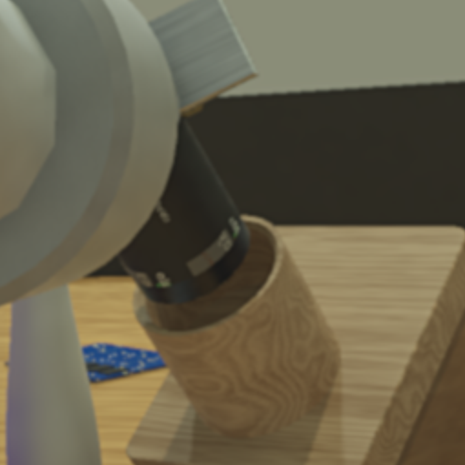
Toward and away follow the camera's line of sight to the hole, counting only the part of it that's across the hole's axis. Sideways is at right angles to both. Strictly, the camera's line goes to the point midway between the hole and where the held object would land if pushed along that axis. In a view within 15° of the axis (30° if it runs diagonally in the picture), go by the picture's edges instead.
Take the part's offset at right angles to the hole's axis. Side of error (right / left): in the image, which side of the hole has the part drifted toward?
Left
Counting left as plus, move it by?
-1.1 mm
